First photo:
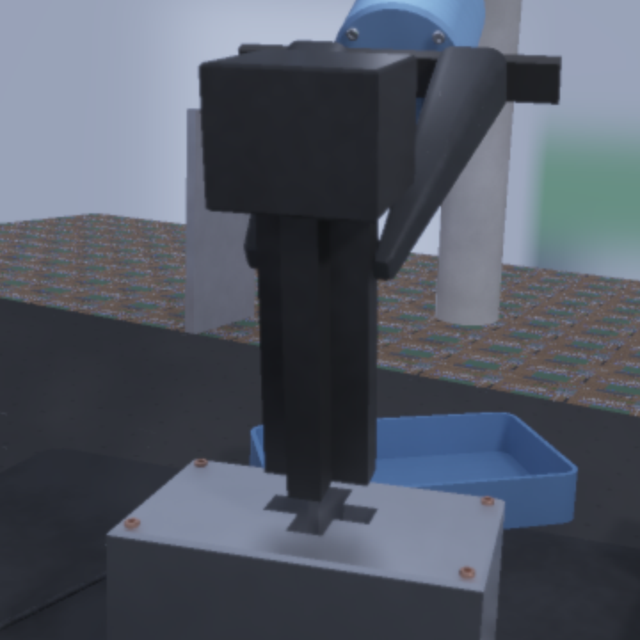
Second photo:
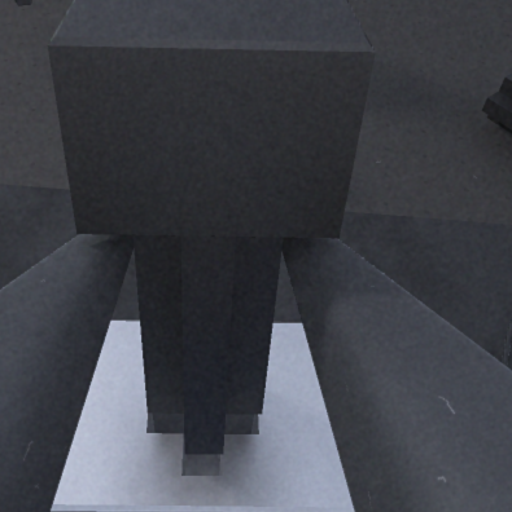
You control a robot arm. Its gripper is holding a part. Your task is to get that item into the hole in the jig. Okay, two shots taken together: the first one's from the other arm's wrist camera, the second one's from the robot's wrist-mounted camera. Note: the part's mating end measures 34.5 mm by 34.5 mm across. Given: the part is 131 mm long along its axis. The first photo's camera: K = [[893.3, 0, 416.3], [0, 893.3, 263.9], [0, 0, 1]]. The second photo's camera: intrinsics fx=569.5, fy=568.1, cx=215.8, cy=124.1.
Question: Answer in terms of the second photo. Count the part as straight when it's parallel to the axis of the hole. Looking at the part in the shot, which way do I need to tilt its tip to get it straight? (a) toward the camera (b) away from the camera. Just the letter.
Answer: b
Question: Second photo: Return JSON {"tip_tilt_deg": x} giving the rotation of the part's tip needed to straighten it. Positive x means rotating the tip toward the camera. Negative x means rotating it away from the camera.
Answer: {"tip_tilt_deg": -8}
